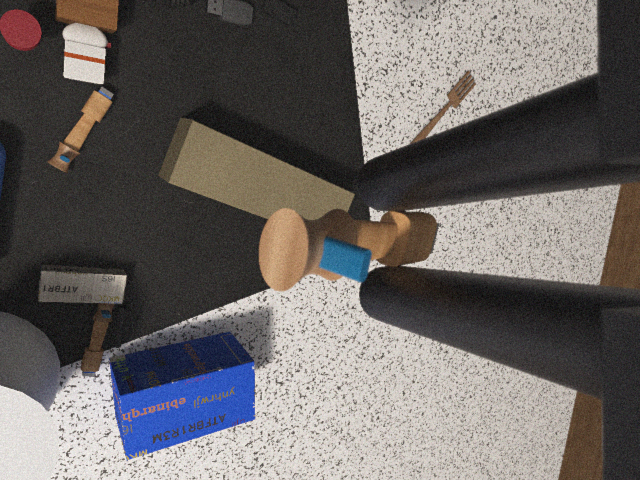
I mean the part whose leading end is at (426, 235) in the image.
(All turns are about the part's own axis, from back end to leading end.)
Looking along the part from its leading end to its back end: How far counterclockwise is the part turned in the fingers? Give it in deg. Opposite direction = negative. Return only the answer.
15.8

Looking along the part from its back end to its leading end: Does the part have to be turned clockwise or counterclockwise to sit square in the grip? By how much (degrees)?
15.8° counterclockwise

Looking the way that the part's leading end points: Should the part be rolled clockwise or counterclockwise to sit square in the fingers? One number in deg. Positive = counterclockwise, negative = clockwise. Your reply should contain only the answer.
15.8
